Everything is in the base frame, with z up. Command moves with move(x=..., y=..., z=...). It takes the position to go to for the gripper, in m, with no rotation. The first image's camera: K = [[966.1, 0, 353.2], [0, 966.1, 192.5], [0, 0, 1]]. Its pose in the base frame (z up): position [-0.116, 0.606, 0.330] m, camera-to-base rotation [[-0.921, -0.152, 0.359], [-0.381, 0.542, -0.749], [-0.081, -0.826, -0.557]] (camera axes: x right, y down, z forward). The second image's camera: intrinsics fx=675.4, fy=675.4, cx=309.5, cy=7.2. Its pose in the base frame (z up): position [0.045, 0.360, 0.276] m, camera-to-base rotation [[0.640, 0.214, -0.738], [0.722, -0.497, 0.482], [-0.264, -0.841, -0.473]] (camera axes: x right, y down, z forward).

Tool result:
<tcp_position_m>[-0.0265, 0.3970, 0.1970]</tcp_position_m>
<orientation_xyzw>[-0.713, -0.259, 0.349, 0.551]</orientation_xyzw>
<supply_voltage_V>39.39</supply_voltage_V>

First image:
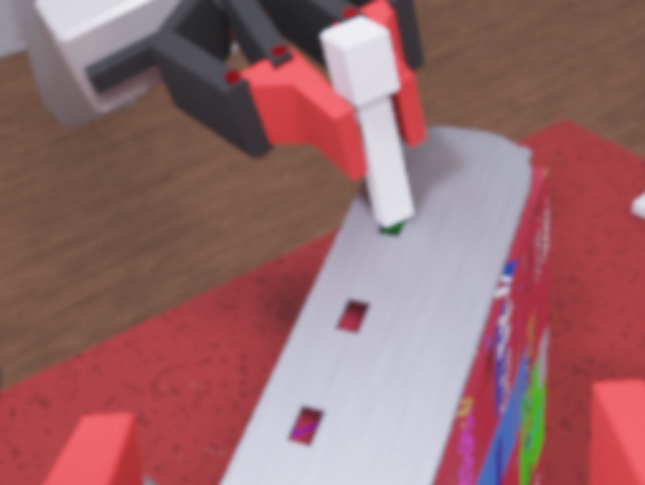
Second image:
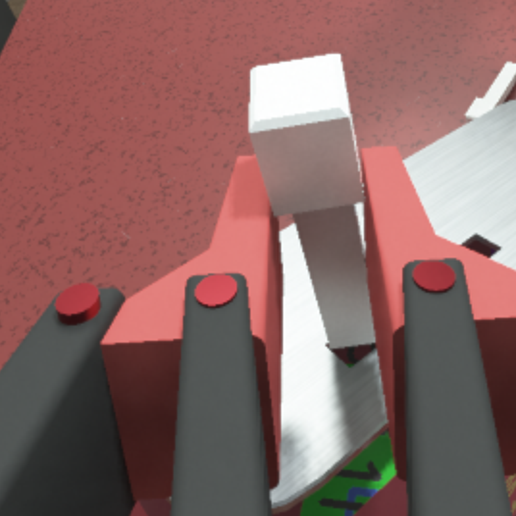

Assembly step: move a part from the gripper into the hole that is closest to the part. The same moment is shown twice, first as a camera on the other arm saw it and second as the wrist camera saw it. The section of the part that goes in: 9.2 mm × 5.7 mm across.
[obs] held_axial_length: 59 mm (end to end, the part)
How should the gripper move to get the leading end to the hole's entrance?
move(x=-0.0259, y=0.3968, z=0.1948)

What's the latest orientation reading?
[-0.713, -0.259, 0.349, 0.551]
